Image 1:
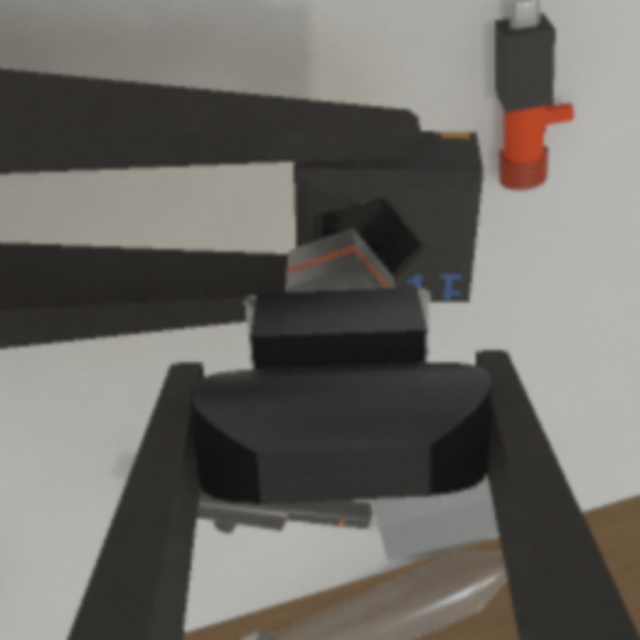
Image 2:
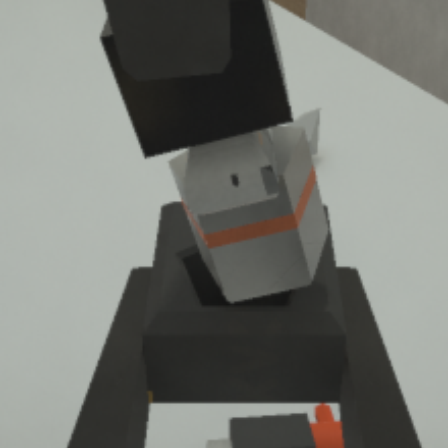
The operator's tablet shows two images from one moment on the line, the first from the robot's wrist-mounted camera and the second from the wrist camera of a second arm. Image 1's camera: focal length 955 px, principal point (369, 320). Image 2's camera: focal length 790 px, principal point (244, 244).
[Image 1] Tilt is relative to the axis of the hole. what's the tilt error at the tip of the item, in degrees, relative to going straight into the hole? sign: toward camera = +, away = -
-15°
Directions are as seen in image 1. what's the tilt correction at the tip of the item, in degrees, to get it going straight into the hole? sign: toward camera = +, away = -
+15°
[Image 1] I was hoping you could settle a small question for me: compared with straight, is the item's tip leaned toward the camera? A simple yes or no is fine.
No
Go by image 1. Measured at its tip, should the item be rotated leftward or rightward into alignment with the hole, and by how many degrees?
Rightward, 2°
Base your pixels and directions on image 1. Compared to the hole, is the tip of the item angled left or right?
Left.
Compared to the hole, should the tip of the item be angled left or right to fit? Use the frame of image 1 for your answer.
Right.
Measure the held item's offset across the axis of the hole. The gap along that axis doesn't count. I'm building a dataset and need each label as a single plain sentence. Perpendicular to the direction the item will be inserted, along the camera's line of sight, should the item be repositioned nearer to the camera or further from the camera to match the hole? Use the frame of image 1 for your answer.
It should be repositioned nearer to the camera.
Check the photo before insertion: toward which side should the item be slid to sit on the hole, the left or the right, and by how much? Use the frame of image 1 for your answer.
The right, 5.1 mm
